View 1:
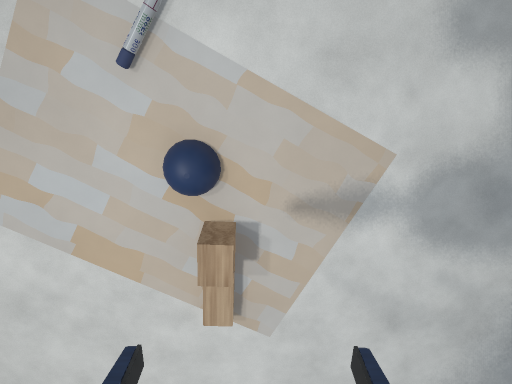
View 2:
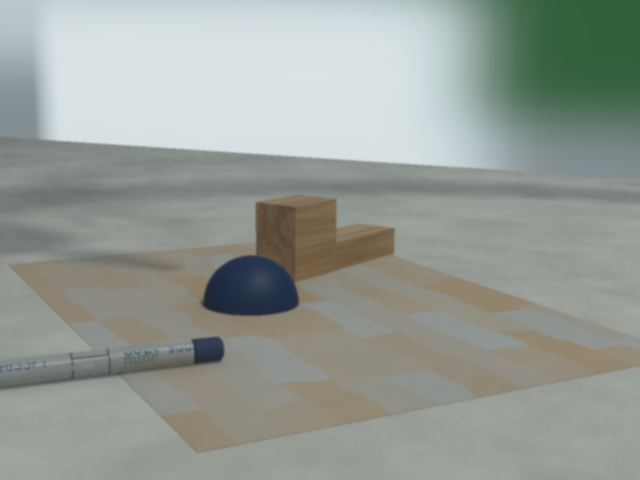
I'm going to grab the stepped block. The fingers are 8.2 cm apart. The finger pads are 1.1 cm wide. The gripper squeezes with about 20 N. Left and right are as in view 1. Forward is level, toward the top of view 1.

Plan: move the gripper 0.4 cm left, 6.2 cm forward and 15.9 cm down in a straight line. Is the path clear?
No
